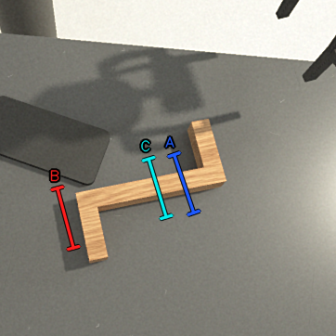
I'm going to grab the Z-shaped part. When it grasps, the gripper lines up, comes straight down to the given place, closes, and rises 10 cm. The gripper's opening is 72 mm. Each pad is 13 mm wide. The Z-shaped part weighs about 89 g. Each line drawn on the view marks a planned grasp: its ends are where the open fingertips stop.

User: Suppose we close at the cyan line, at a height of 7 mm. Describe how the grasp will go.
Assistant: It's held firmly, and lifts cleanly.
